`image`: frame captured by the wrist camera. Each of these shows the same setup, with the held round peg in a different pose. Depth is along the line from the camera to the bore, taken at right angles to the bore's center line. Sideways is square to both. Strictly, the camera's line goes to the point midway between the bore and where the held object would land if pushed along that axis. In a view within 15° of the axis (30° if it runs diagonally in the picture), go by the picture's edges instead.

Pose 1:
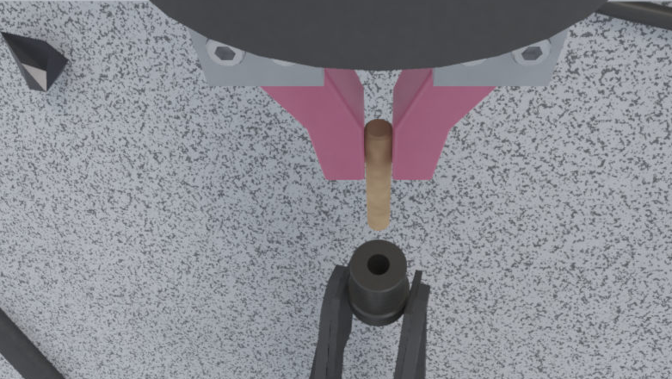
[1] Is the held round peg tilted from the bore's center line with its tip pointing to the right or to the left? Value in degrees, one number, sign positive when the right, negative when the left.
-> 0.0

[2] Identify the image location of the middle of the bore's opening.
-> (378, 264)

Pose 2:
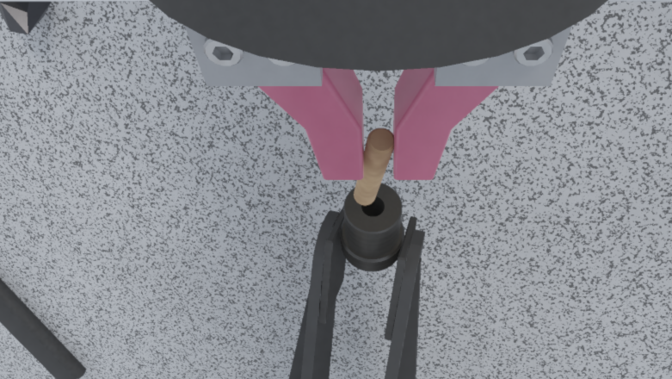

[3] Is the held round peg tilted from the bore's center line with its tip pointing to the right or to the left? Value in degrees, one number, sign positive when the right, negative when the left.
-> -5.3

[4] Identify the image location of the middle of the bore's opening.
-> (373, 206)

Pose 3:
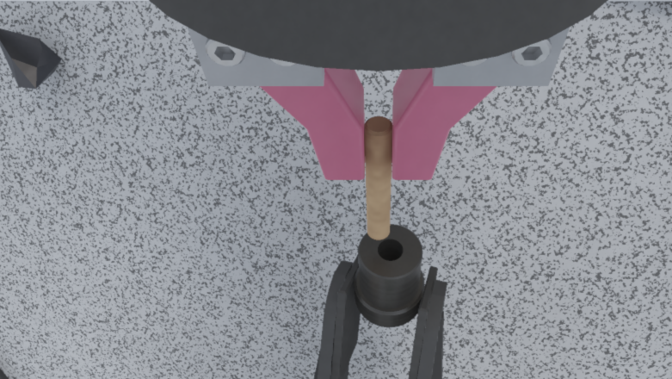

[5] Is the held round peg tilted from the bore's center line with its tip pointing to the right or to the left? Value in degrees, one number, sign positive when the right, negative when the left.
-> 0.0

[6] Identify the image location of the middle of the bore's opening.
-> (390, 249)

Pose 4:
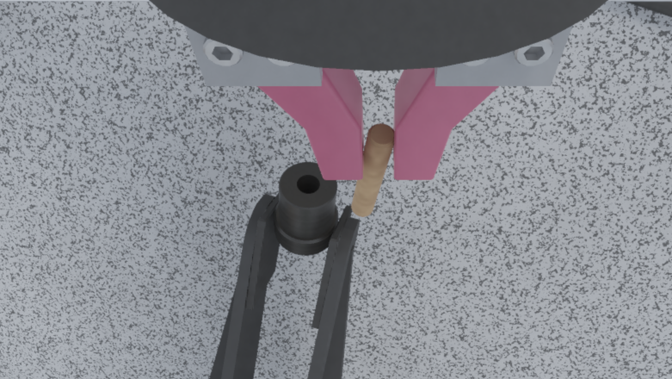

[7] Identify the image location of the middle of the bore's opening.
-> (308, 184)

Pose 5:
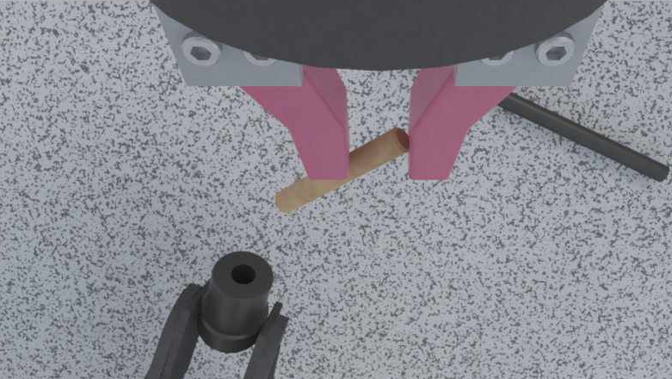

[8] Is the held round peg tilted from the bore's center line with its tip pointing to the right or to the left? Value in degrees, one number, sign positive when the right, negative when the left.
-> -31.2

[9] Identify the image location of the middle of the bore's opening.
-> (243, 274)

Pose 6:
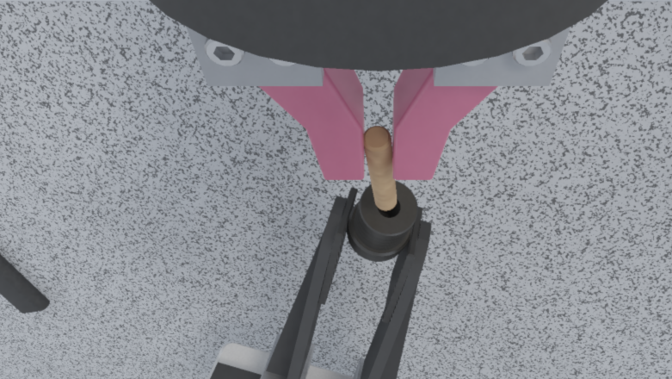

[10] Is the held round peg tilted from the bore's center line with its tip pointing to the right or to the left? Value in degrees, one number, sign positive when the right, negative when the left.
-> 10.0

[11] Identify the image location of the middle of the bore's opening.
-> (389, 206)

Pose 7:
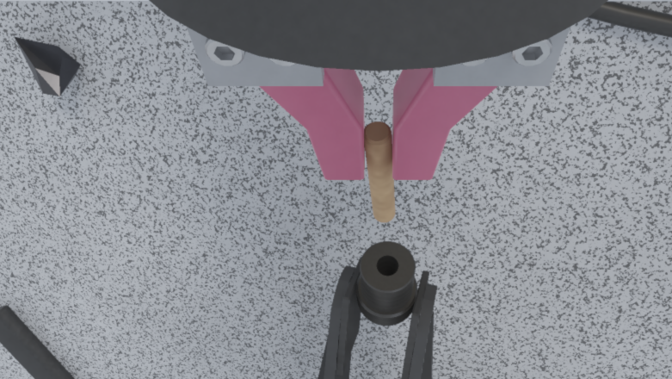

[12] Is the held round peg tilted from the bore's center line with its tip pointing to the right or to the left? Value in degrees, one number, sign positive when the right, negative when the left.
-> 2.5

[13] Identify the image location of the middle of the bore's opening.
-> (387, 265)

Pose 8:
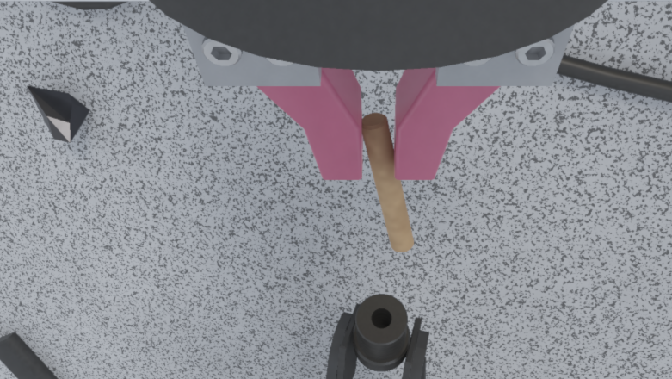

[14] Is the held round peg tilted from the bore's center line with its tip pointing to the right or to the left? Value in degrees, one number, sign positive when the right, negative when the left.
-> 11.6

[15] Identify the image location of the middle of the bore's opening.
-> (381, 318)
